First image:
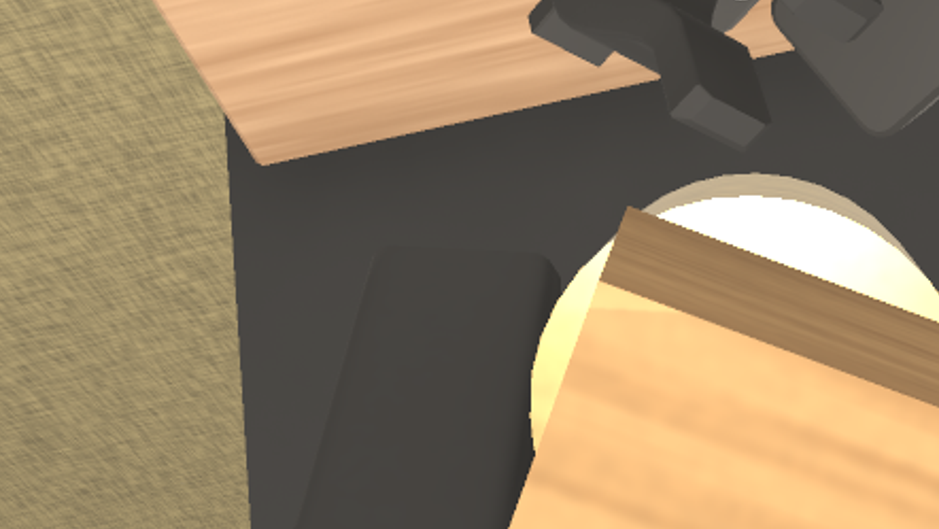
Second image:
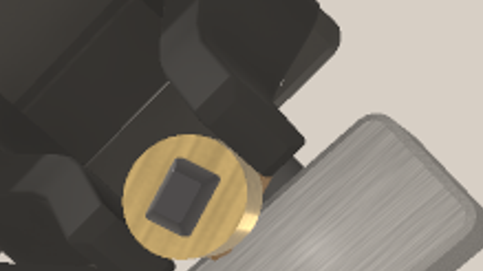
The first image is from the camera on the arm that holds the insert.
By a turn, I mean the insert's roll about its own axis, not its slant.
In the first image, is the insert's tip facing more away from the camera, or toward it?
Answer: away
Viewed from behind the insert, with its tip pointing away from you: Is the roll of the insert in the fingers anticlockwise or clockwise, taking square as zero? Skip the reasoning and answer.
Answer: clockwise
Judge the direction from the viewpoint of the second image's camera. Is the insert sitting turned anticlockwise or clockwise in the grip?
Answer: anticlockwise
